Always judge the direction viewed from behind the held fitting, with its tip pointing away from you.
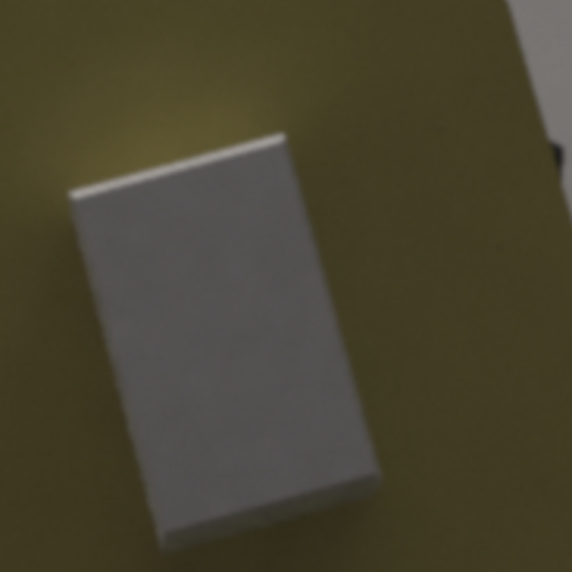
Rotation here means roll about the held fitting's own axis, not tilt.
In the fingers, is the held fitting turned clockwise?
yes
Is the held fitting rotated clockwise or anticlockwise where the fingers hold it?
clockwise
